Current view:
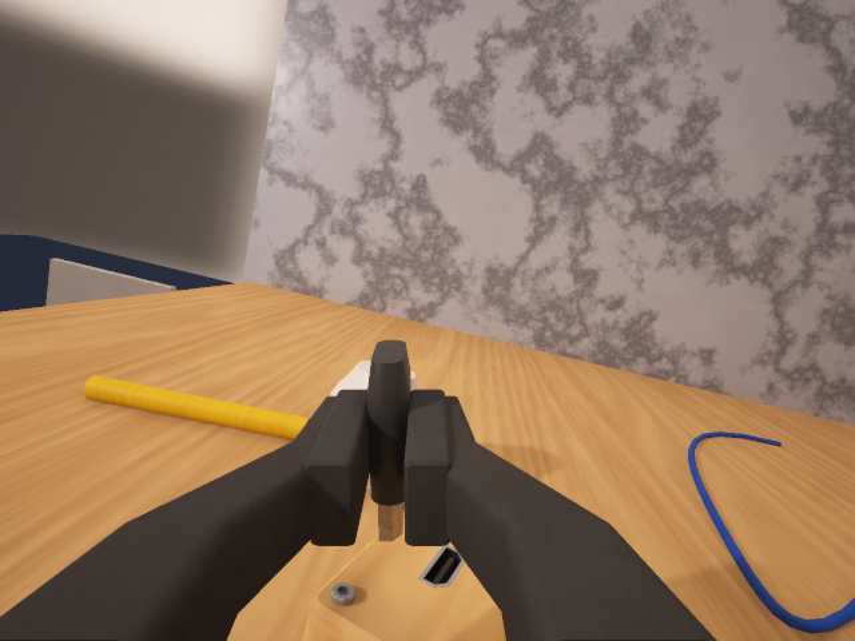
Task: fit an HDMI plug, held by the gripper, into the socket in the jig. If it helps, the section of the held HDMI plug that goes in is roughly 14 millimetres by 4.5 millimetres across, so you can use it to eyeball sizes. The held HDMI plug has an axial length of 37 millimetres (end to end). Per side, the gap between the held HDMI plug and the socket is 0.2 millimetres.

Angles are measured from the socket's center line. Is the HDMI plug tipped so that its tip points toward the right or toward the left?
Its tip points toward the right.
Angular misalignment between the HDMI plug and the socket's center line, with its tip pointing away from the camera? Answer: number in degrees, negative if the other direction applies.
7
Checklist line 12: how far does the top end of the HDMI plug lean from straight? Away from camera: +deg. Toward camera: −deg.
-7°
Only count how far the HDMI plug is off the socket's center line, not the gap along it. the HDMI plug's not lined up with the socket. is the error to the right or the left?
to the left
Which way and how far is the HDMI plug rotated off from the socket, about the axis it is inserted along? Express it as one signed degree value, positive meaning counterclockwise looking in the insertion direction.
+25°
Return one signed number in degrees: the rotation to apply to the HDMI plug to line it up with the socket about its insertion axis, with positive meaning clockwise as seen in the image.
25
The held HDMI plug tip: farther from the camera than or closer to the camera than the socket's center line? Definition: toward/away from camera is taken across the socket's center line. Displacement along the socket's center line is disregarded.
closer
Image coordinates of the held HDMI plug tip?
(393, 518)
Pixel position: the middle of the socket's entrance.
(444, 566)
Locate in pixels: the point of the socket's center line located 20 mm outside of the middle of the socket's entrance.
(464, 489)
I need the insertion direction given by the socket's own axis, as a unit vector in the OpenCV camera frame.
[-0.22, 0.96, 0.15]
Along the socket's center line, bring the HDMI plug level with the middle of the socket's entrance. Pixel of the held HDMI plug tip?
(377, 586)
